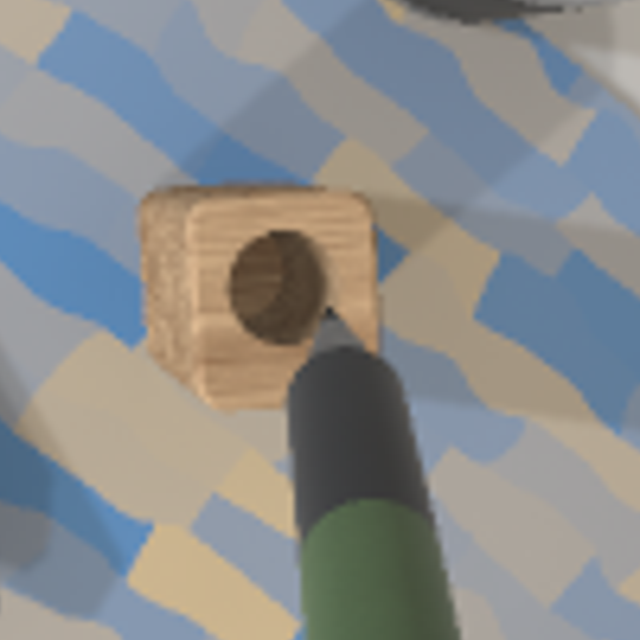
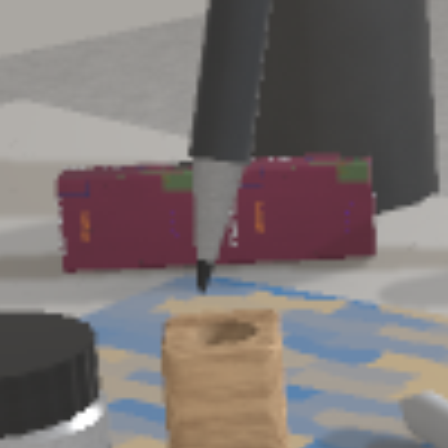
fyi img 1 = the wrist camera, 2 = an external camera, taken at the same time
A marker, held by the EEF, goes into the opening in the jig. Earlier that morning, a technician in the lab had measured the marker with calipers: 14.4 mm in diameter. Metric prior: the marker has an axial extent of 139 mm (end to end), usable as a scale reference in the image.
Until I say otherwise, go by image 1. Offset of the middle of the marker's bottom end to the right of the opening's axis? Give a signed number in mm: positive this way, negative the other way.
4.4

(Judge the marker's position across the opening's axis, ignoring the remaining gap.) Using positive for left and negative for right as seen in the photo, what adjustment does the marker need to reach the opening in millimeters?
+4.4 mm

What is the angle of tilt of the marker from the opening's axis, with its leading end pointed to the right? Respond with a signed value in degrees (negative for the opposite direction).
10

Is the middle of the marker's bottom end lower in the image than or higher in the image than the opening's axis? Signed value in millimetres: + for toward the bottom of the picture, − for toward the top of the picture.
2.5

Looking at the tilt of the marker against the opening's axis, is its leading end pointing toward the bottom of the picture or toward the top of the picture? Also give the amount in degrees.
up, 15°

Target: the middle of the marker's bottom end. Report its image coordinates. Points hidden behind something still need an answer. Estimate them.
(330, 313)

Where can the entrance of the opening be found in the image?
(285, 288)

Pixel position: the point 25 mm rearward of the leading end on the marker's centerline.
(342, 384)

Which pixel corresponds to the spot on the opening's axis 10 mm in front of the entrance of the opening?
(302, 294)

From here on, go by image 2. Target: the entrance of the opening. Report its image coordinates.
(222, 332)

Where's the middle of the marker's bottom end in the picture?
(201, 293)

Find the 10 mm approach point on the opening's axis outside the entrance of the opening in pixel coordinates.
(218, 290)

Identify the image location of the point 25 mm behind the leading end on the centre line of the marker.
(215, 184)

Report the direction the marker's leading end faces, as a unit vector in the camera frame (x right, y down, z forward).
[-0.13, 0.99, -0.06]

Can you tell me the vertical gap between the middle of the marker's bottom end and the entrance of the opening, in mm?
8.6 mm

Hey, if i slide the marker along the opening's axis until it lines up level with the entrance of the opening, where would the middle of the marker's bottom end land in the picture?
(204, 329)

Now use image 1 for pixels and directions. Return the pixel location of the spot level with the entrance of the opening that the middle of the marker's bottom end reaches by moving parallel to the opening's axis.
(314, 306)
